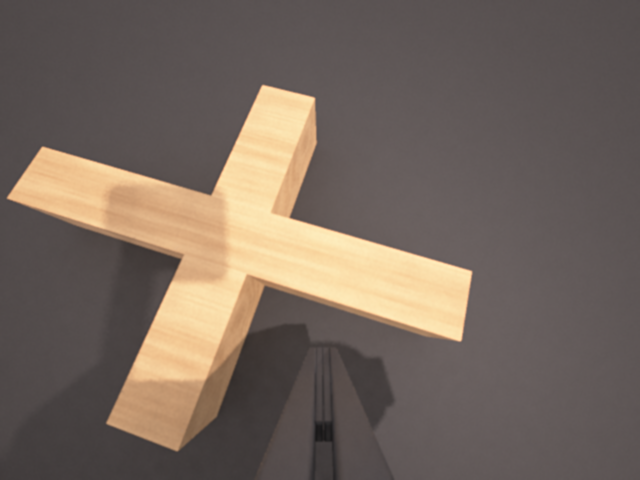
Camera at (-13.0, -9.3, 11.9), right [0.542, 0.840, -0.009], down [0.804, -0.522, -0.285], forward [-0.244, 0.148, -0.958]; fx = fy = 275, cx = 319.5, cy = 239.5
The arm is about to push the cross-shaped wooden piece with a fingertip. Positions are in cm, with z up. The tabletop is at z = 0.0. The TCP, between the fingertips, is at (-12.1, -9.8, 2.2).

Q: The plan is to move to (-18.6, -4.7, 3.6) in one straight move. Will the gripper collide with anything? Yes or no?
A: Yes

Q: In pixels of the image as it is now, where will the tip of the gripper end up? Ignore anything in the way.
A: (344, 114)

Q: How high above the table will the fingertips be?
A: 3.6 cm

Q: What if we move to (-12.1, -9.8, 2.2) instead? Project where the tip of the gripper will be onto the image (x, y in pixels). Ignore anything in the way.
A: (323, 355)
